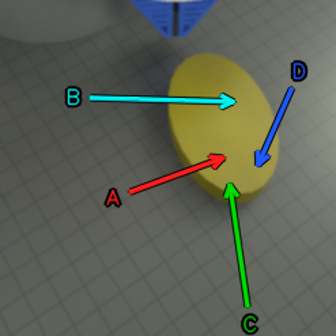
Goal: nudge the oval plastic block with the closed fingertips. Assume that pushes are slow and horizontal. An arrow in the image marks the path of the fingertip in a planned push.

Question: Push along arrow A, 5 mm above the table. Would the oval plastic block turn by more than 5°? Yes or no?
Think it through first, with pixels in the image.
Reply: The push goes from (130, 191) to (222, 158).
In the image, it goes mostly right.
The center of mass is at (220, 124).
The push's line passes below the center of mass.
Pushing right, below the center of mass, turns it counterclockwise.
Answer: Yes
